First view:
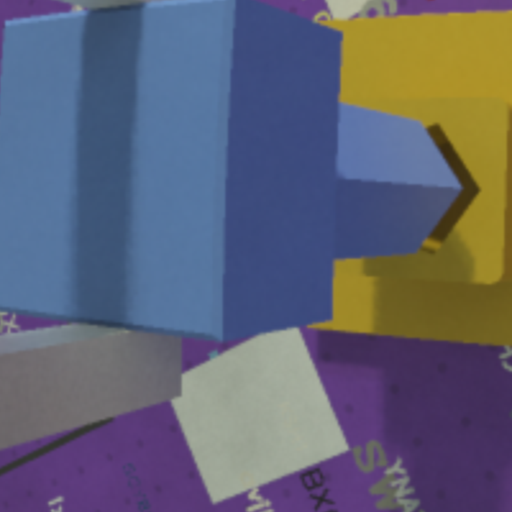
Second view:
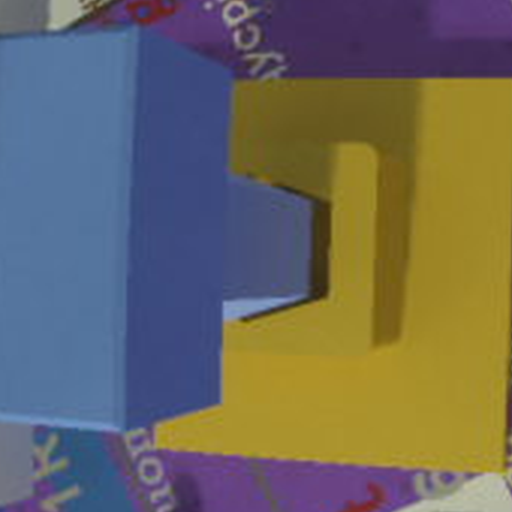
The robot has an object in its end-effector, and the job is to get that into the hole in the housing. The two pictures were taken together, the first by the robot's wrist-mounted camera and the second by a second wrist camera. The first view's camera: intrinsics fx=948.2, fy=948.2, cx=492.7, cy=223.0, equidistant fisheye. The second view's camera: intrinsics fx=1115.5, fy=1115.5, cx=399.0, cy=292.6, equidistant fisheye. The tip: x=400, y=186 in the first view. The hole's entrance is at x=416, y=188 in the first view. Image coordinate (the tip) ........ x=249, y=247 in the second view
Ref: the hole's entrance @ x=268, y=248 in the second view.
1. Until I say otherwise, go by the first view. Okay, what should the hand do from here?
It's lined up and straight, so push it straight in.
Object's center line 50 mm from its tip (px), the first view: x=284, y=178
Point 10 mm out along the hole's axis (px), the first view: x=398, y=187
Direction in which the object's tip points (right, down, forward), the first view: [0.33, 0.00, 0.94]
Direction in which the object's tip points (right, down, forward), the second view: [0.21, -0.01, 0.98]
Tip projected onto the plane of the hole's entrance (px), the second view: x=265, y=248
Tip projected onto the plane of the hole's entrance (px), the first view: x=418, y=188
